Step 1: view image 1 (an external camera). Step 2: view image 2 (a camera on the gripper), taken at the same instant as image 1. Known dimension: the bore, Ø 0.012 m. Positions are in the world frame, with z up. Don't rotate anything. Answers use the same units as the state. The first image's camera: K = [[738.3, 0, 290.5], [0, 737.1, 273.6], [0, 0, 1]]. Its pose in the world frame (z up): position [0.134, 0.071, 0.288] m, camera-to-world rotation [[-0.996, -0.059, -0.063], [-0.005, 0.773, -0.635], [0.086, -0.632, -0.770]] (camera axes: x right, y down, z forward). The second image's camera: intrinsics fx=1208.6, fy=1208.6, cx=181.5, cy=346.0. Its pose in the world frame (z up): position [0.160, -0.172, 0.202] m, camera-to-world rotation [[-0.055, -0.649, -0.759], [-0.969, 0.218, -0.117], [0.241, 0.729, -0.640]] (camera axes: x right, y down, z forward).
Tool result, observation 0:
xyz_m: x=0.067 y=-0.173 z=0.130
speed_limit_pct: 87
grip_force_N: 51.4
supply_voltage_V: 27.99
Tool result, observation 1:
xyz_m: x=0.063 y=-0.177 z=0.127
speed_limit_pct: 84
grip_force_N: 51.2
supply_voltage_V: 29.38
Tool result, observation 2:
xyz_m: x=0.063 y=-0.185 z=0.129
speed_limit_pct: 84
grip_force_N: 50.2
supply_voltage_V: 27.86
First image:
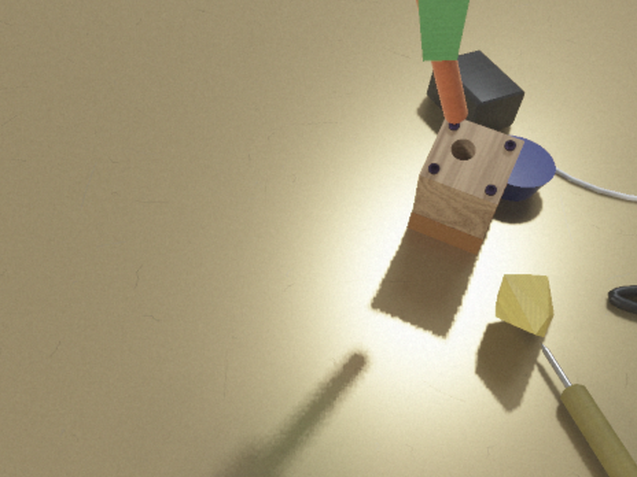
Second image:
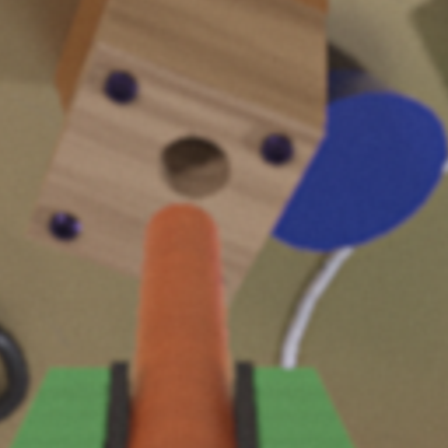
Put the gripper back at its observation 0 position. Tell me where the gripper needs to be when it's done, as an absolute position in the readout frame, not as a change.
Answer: x=0.067 y=-0.173 z=0.130
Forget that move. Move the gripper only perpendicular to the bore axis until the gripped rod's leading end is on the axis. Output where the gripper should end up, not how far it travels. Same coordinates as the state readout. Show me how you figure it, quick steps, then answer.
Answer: Now at x=0.063 y=-0.185 z=0.129
Move by x=-0.007 y=0.001 z=0.001
x: 0.063 - 0.007 = 0.056
y: -0.185 + 0.001 = -0.184
z: 0.129 + 0.001 = 0.130
=> x=0.056 y=-0.184 z=0.130
